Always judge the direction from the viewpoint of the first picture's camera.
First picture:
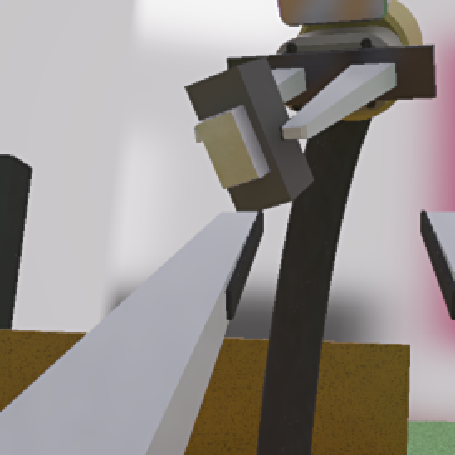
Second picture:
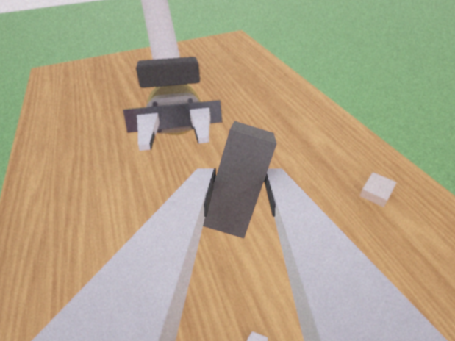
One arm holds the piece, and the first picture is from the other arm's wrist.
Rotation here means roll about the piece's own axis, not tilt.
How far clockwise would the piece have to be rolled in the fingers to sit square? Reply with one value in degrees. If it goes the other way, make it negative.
17
